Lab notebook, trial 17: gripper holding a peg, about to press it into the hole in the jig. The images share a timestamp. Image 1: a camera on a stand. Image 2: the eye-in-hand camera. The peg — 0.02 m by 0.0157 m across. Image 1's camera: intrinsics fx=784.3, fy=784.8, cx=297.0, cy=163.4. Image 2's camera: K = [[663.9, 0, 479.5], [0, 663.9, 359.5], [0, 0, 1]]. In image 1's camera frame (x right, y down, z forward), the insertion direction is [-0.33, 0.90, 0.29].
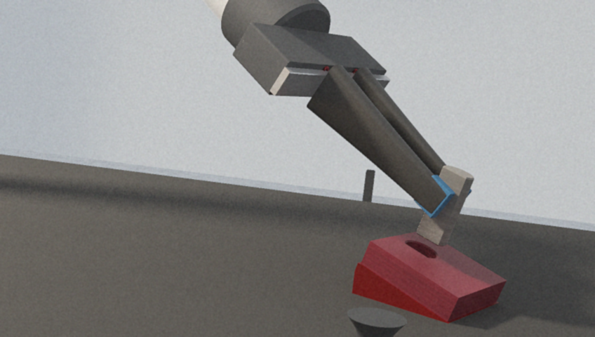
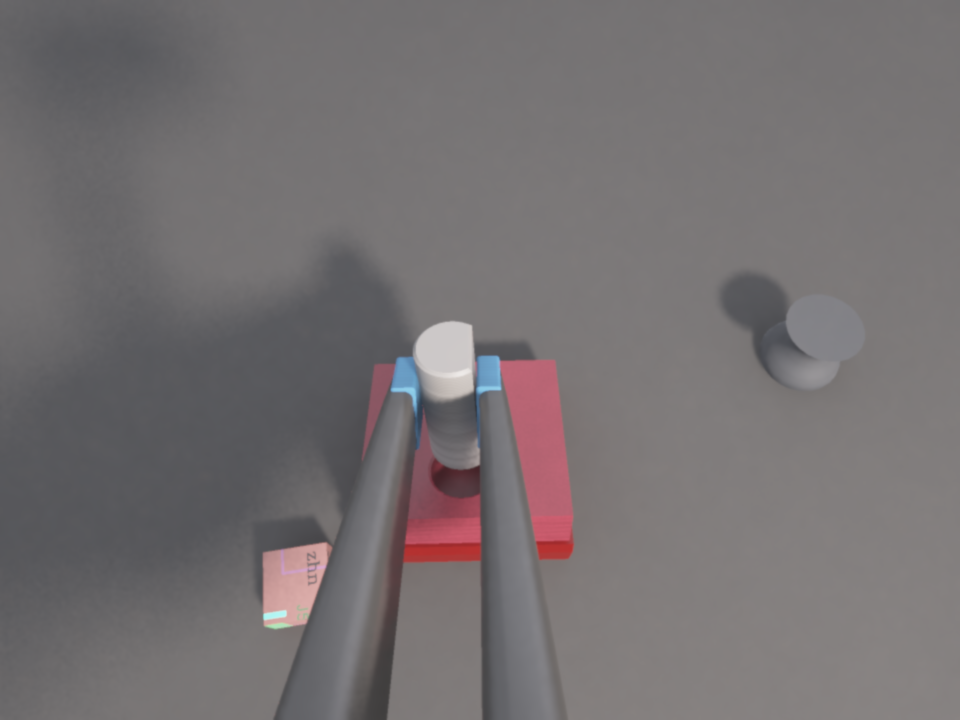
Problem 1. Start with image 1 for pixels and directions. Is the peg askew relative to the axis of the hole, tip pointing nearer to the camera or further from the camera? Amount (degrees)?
2.0° nearer

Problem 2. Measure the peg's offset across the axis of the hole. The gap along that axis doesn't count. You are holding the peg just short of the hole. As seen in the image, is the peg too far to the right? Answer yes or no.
Yes

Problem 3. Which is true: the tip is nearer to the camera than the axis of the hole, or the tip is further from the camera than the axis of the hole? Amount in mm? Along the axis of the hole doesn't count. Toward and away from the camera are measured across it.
1.8 mm nearer

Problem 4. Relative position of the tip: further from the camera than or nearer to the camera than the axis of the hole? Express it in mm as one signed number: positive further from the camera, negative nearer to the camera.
-1.8

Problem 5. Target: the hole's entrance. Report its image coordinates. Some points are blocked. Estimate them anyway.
[421, 249]

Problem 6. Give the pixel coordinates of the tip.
[430, 239]

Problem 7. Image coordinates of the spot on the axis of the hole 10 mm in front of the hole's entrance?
[427, 235]

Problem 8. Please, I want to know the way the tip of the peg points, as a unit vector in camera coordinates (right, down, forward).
[-0.33, 0.91, 0.26]

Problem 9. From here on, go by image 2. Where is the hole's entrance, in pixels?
[462, 468]

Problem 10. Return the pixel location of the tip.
[462, 443]

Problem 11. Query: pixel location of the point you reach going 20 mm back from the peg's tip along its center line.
[457, 405]

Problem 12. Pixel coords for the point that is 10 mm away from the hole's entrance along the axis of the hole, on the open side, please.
[460, 450]

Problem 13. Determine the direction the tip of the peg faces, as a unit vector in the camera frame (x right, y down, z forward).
[0.05, 0.65, 0.76]

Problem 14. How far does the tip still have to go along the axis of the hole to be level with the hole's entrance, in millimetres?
9.1 mm

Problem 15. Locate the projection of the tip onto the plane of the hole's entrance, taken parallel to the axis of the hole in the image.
[463, 459]

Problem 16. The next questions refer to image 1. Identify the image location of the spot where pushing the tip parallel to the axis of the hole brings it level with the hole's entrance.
[425, 251]
